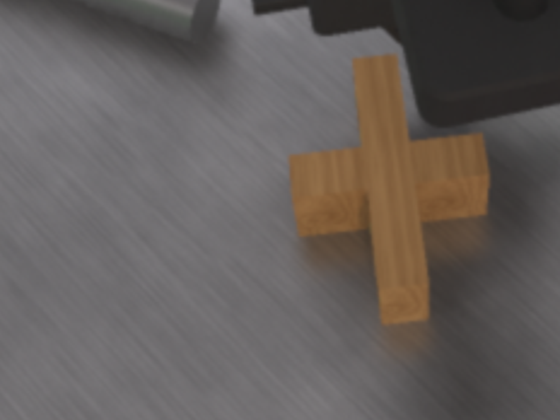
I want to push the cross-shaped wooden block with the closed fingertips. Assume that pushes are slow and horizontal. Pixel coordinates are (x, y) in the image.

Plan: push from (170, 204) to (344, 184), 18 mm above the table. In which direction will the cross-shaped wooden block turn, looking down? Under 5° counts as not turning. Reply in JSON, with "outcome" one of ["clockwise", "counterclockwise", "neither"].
{"outcome": "neither"}

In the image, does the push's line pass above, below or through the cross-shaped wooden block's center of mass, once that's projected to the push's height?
Through it

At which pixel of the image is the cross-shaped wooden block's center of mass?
(389, 185)

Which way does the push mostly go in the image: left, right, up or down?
right
